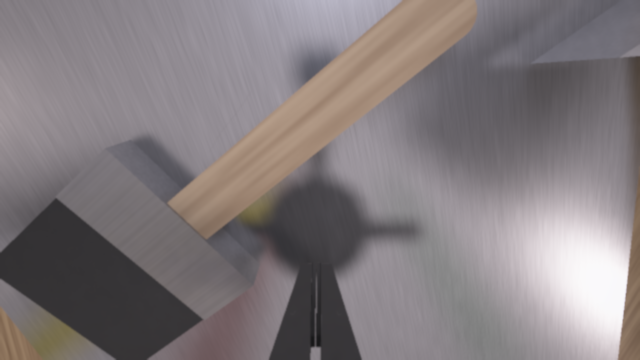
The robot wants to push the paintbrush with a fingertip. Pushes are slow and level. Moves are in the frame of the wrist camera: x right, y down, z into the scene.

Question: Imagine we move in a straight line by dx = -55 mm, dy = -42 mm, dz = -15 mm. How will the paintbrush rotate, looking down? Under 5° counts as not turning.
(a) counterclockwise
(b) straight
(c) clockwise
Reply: a
